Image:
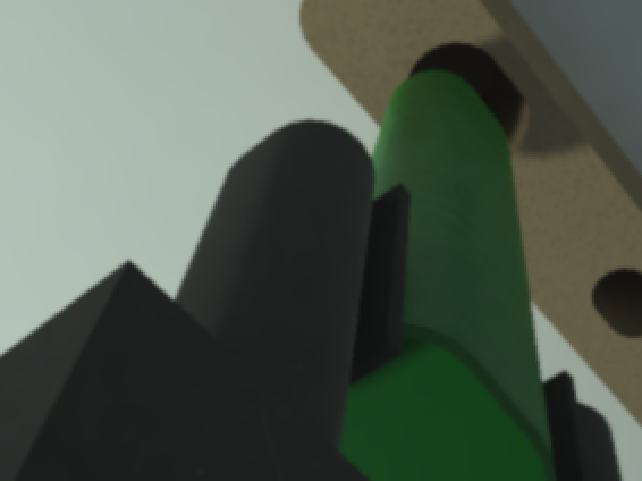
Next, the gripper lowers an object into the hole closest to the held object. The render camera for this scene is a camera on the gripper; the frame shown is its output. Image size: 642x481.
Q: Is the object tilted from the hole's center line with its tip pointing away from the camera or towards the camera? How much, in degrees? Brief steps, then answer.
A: Tip at [448, 134]
50 mm back along its center line: [442, 216]
If it were straight, that would be at [458, 250]
The difference has a component of 34.2 px towards the camera
At about 5.26 px/mm, that's 34.2 / 5.26 = 6.5 mm
Its tail end leans asin(6.5 / 50) = 7° that way, so its tip points away from the camera
=> away, 7°
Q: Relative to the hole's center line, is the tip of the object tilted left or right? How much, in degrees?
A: right, 2°
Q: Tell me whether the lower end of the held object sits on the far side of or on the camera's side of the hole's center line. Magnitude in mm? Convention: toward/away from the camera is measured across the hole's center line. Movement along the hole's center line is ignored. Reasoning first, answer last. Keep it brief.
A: Tip at [448, 134], hole at [469, 106]
Gap along the axis ≈ 8.7 mm
Pushed straight in, it lands at [447, 119]
Its miss has a component of 10.0 px away from the camera
Scale that way ≈ 4.26 px/mm
Offset = 10.0 / 4.26 = 2.3 mm
=> far side, 2.3 mm
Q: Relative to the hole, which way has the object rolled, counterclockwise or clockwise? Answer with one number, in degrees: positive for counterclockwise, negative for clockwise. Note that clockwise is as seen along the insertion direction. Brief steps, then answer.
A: Across its tip, its midline runs from [414, 159] to [483, 109]
Matched to the hole, that would run from [415, 159] to [483, 108]
So it's rolled about 0°
=> 0
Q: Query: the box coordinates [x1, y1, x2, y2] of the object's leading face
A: [392, 74, 504, 191]
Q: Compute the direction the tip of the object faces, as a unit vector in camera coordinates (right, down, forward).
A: [0.05, -0.38, 0.92]
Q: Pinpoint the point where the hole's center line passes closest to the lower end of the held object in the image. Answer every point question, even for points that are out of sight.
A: [471, 121]
